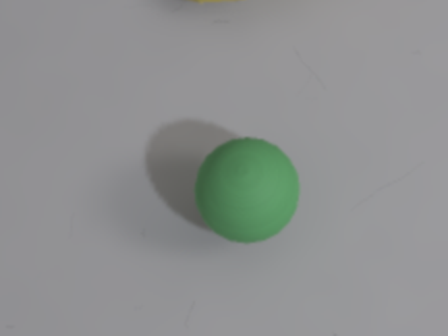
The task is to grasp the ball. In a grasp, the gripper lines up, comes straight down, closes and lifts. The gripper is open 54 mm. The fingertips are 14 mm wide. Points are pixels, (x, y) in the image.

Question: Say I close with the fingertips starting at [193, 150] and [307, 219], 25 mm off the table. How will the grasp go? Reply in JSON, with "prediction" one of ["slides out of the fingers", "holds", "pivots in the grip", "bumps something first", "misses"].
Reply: {"prediction": "holds"}
